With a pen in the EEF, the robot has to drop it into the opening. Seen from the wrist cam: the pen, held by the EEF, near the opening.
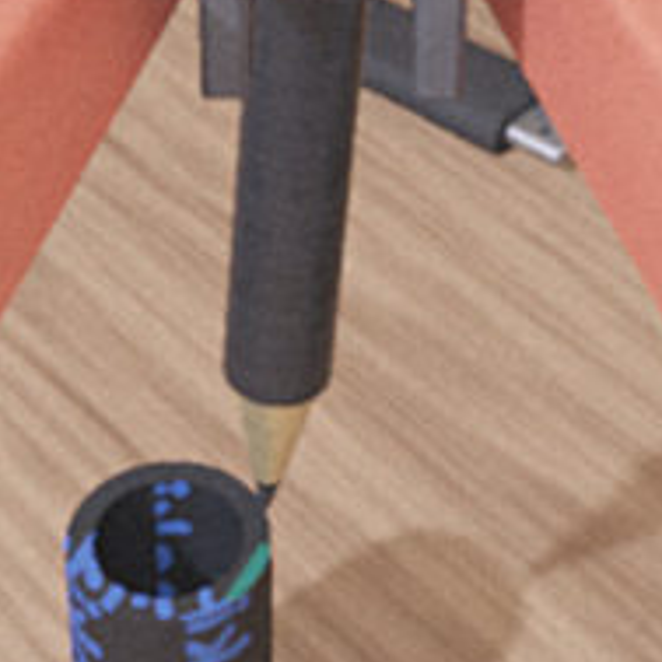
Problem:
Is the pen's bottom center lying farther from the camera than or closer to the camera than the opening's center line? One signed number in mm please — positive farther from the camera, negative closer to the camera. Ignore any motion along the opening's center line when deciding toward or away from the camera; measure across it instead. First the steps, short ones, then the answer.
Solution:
Bottom at x=265, y=504, opening at x=168, y=537
Gap along the axis ≈ 1.2 mm
Pushed straight in, it lands at x=265, y=516
Its miss has a component of 15.8 px farther from the camera
Scale that way ≈ 10.49 px/mm
Offset = 15.8 / 10.49 = 1.5 mm
Final answer: 1.5

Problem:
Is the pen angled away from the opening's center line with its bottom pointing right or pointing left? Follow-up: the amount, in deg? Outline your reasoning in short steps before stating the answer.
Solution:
Bottom at x=265, y=504
30 mm back along its center line: x=293, y=175
If it were straight, that would be at x=260, y=173
The difference has a component of 32.7 px right
At about 14.58 px/mm, that's 32.7 / 14.58 = 2.2 mm
Its rear end leans asin(2.2 / 30) = 4° that way, so its bottom points left
Final answer: 4° left

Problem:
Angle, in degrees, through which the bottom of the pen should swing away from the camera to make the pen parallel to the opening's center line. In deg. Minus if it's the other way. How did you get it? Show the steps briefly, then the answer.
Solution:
Bottom at x=265, y=504
30 mm back along its center line: x=293, y=175
If it were straight, that would be at x=260, y=173
The difference has a component of 2.6 px closer to the camera
At about 9.18 px/mm, that's 2.6 / 9.18 = 0.3 mm
Its rear end leans asin(0.3 / 30) = 1° that way, so its bottom points farther from the camera
Final answer: -1
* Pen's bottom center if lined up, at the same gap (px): x=167, y=525
